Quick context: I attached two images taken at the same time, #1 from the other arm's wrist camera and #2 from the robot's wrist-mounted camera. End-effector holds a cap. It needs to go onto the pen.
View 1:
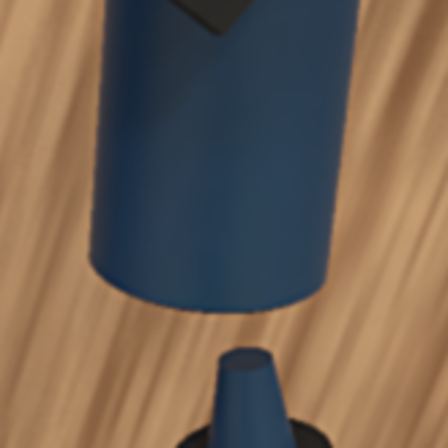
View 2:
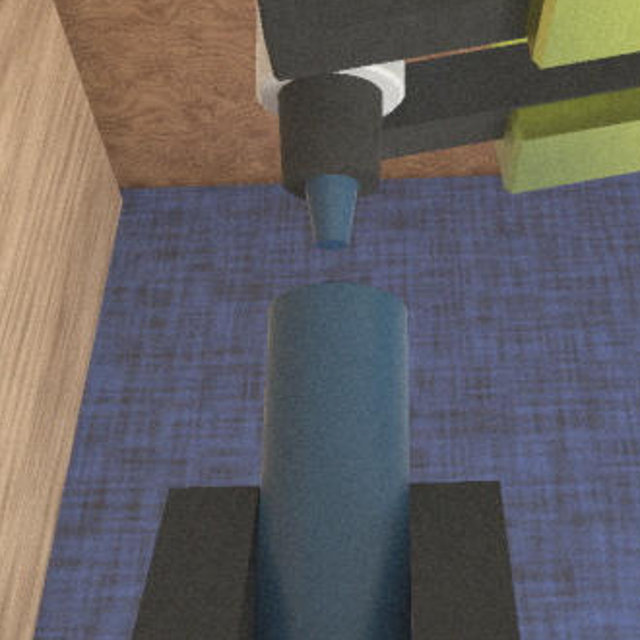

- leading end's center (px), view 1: [208, 265]
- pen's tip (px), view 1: [245, 358]
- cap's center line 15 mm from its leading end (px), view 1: [226, 68]
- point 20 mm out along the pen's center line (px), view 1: [228, 105]
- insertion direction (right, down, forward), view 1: [0.04, 0.94, 0.34]
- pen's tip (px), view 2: [331, 244]
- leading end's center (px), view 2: [338, 310]
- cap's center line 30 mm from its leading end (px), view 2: [334, 549]
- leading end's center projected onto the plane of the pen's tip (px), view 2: [337, 250]
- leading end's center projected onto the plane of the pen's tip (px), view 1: [215, 363]
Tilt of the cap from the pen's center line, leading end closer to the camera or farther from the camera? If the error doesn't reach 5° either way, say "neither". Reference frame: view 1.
neither
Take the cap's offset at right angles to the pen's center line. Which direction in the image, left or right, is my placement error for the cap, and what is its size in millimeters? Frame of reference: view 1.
Left, 2.2 mm
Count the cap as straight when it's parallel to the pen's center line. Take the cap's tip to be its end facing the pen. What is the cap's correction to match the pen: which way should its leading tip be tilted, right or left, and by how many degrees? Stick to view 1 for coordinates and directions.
Right, 8.8 degrees
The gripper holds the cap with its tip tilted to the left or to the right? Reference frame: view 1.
The tip is tilted to the left.
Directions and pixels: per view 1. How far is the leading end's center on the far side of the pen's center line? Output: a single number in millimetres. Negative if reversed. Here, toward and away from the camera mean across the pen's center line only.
-0.4
